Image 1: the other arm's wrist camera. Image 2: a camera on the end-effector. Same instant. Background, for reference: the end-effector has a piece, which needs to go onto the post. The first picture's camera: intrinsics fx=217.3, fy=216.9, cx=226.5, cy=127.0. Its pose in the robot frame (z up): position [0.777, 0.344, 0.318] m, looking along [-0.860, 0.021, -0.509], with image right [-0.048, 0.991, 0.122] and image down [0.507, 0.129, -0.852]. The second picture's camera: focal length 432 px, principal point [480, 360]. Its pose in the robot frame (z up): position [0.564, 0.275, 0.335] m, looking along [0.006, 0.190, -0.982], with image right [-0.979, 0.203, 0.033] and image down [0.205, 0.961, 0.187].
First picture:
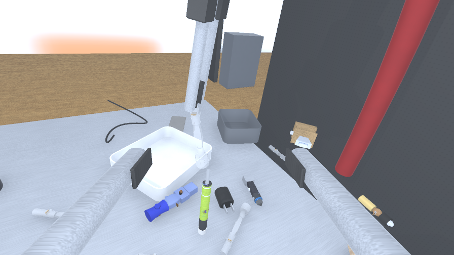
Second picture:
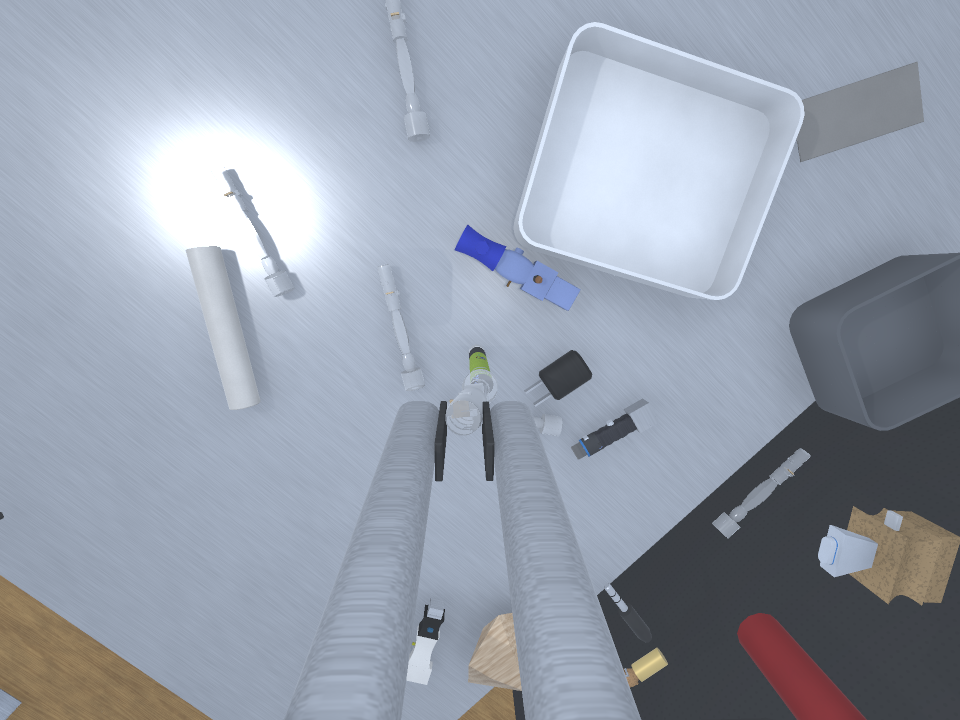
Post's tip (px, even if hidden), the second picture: [484, 398]
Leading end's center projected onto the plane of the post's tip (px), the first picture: [202, 167]
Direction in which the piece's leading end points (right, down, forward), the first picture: [0.06, 0.84, 0.55]
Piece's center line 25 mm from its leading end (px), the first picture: [200, 148]
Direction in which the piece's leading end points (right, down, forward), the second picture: [0.05, -0.03, 1.00]
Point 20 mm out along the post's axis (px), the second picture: [485, 411]
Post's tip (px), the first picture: [208, 167]
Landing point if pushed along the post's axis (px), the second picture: [480, 383]
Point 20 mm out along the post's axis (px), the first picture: [210, 155]
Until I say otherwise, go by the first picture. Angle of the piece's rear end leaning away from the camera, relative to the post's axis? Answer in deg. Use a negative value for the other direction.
-2.1
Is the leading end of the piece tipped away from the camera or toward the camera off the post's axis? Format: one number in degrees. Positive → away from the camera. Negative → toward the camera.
2.1
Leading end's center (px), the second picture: [481, 385]
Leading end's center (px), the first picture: [202, 164]
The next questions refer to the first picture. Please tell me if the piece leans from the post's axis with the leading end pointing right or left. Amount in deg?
Right, 10.2°
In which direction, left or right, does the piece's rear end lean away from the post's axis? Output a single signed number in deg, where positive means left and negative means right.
10.2
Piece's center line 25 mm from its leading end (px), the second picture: [478, 390]
